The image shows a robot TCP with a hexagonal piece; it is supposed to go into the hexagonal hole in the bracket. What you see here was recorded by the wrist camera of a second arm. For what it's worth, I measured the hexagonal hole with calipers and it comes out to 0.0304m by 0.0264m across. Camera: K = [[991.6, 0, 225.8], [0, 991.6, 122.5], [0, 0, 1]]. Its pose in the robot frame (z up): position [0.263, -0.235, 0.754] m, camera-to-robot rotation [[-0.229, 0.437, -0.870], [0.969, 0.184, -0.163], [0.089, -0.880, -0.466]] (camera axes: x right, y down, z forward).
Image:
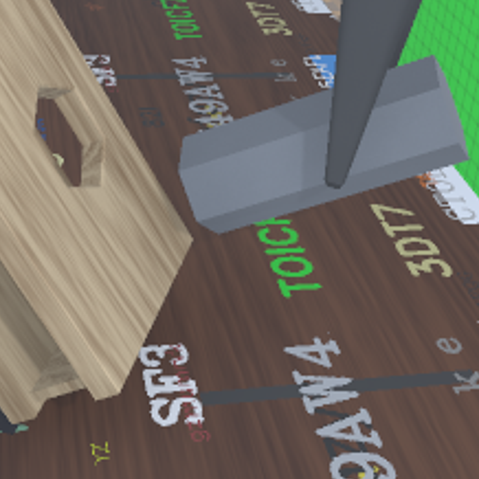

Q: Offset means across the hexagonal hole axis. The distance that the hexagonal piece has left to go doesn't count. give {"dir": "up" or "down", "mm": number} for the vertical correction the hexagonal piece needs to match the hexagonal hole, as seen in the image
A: {"dir": "up", "mm": 25.1}

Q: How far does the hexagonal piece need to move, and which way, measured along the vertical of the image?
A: 25.1 mm toward the top

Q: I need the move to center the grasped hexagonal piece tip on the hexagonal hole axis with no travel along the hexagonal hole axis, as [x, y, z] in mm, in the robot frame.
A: [26.4, -20.0, 29.5]

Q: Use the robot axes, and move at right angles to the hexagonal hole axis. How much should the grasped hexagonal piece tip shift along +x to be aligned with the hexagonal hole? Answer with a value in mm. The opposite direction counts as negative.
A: +26.4

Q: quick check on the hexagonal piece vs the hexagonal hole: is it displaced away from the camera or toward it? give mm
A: away from the camera, 36.6 mm

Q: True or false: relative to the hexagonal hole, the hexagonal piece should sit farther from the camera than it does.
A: False

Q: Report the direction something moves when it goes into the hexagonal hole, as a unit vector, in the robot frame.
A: [0.00, -0.83, -0.56]

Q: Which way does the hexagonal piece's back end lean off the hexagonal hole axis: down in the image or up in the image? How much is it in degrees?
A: Down, 3°

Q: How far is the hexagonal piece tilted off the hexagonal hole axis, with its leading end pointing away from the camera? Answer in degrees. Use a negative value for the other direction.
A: -6

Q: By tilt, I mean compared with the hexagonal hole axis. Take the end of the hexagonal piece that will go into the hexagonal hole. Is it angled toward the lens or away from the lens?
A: Toward the lens

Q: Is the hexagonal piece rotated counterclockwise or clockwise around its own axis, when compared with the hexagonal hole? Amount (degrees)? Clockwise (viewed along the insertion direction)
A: Clockwise, 15°

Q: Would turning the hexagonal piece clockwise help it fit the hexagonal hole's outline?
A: No.

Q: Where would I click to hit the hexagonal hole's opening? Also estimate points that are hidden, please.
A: (71, 135)

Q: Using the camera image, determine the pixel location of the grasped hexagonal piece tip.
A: (200, 185)

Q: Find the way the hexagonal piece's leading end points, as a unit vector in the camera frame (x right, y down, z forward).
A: [-0.91, 0.30, 0.30]

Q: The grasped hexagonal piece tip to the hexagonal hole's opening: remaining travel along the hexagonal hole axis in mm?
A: 10.7 mm

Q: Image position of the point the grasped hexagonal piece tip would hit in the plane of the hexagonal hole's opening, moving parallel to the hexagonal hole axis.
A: (169, 197)

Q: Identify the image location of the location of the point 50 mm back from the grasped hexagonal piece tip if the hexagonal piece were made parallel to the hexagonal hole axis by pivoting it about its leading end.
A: (360, 125)
